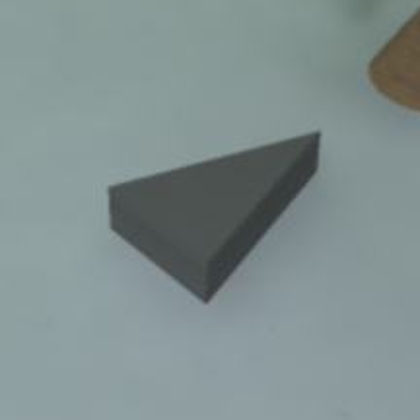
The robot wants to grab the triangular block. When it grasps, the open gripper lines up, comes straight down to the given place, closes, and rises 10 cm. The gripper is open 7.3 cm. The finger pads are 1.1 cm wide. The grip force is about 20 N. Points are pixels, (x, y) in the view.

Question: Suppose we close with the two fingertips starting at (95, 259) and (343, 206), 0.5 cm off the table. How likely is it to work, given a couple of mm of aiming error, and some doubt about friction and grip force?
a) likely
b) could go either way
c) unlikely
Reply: b
